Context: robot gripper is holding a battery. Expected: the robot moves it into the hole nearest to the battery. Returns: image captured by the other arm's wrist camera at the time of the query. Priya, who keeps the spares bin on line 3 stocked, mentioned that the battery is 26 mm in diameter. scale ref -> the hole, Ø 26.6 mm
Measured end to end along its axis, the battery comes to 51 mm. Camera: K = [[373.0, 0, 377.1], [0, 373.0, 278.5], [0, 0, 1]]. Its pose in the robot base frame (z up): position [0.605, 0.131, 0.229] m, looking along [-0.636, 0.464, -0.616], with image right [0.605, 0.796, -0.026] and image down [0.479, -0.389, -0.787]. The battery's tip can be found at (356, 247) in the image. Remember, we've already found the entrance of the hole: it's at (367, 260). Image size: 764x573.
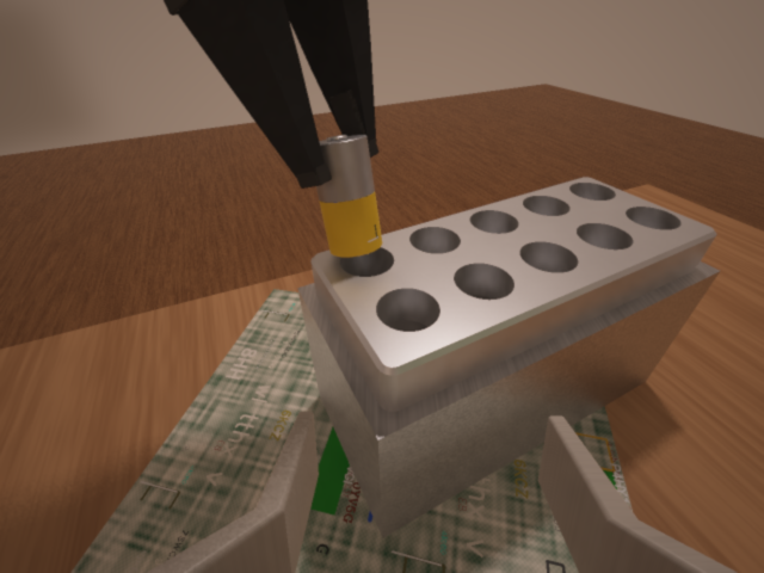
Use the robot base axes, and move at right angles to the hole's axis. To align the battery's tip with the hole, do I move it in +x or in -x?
+x
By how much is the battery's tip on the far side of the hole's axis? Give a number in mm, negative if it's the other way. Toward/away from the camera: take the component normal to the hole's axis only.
4.3
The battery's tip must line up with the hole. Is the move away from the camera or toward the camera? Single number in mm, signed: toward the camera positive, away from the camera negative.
4.3
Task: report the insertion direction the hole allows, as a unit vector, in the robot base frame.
[0.00, 0.00, -1.00]
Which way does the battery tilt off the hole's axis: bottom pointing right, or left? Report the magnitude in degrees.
Right, 5.9 degrees
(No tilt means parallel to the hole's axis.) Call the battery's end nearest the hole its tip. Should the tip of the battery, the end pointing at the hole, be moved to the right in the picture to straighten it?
No
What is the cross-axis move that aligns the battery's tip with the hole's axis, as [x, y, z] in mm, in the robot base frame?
[6.3, 1.7, 0.0]
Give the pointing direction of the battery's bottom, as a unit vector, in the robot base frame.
[0.25, -0.04, -0.97]
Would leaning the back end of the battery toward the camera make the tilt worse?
No
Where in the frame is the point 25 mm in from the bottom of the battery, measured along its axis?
(347, 196)
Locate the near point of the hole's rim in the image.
(368, 276)
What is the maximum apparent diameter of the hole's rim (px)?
54 px
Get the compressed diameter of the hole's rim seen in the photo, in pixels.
31 px
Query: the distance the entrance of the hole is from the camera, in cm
18.3 cm
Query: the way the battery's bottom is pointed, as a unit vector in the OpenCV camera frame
[0.14, 0.90, 0.42]
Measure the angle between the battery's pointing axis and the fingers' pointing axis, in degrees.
9.5 degrees
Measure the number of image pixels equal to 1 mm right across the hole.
2.0
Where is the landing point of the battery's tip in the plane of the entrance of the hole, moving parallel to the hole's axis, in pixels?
(356, 255)
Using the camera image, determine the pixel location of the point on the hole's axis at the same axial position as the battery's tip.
(366, 251)
